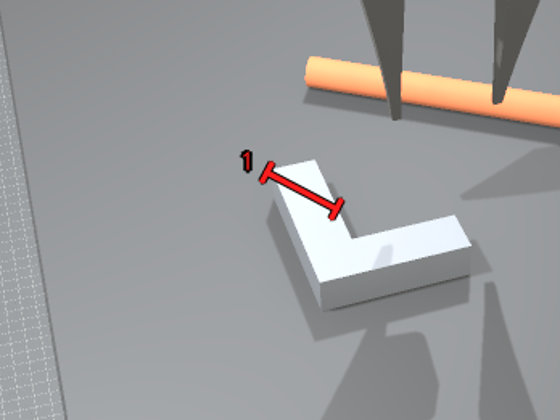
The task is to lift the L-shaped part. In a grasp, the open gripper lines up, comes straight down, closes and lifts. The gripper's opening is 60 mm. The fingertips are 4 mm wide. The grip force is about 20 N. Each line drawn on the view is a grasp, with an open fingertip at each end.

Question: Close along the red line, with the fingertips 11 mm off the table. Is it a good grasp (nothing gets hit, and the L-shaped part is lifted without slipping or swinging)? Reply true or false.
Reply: false
